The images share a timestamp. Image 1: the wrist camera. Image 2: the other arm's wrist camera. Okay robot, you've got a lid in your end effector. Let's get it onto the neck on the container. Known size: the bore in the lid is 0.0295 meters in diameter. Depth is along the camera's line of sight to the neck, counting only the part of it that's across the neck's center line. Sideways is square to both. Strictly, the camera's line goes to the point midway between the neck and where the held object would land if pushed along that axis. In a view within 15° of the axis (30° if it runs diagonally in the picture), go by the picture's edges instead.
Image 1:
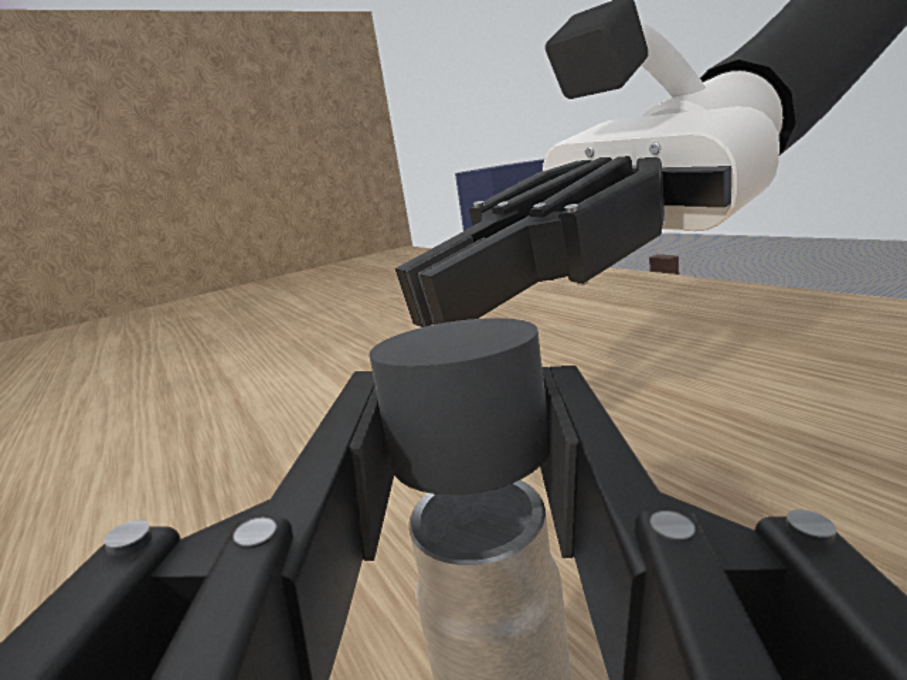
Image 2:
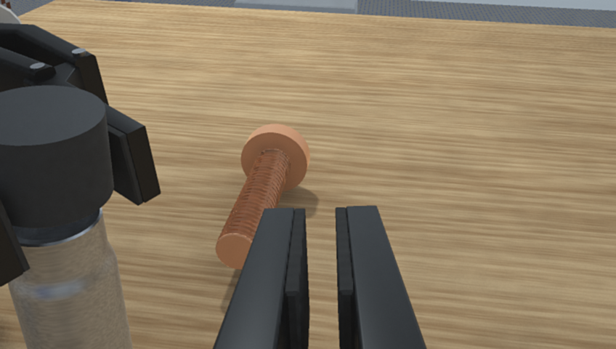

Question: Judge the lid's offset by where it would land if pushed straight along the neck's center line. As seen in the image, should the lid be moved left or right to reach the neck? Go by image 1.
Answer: Left
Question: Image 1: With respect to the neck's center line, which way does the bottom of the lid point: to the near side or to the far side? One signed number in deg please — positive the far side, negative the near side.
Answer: -5
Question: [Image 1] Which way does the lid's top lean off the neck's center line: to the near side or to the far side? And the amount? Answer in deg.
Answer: far side, 5 degrees
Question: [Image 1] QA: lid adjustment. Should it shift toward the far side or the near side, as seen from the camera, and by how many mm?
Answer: Near side, 5.0 mm
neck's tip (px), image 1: (475, 511)
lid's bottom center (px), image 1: (470, 452)
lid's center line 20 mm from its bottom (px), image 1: (456, 359)
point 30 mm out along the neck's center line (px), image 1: (453, 376)
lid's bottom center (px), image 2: (51, 191)
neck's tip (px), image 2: (51, 216)
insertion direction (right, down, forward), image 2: [-0.02, 0.87, 0.49]
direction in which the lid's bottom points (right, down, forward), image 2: [-0.09, 0.84, 0.54]
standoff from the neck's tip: 10.7 mm
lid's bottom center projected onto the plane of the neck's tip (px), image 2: (59, 224)
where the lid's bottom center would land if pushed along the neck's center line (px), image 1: (477, 495)
